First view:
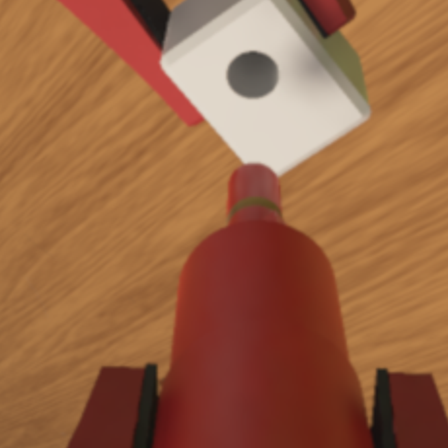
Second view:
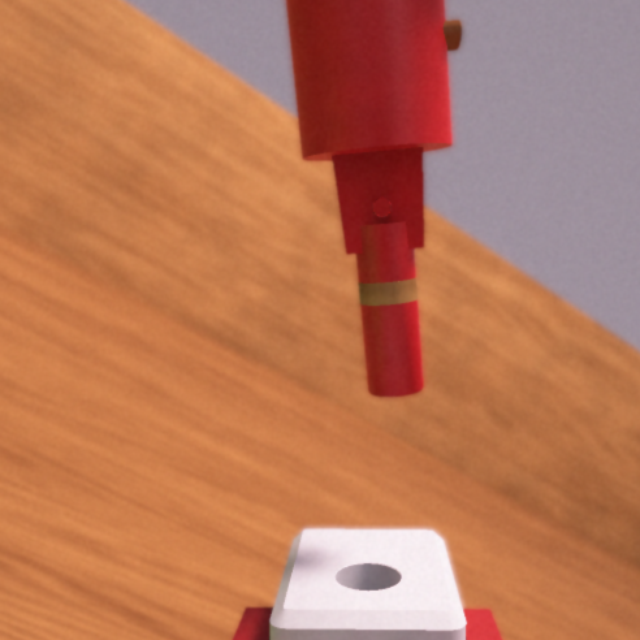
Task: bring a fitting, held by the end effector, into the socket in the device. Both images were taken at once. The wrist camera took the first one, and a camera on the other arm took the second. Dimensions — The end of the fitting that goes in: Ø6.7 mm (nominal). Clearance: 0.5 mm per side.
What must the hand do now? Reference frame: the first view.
Tilt the fitting's rear end 7° further from the camera, pivoting on its tip. Move the fitting 0.0056 m nearer to the camera. Then slide it straight in.
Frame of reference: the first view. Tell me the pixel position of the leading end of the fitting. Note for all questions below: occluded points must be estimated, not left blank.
(253, 185)
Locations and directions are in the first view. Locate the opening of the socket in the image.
(253, 75)
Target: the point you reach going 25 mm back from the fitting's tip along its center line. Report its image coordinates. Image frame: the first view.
(257, 282)
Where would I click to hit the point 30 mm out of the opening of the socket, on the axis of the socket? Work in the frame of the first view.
(251, 184)
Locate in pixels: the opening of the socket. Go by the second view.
(368, 575)
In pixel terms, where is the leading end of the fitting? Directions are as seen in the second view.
(396, 390)
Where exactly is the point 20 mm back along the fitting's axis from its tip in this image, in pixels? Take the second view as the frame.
(382, 217)
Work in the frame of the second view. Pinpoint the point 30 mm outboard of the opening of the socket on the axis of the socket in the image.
(369, 316)
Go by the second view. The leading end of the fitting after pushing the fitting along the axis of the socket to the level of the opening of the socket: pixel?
(394, 559)
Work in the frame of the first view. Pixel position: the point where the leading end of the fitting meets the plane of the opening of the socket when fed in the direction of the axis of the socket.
(254, 110)
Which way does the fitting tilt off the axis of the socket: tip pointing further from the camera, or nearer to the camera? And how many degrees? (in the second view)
5° further
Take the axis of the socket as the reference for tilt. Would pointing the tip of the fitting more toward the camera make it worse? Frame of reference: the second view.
No
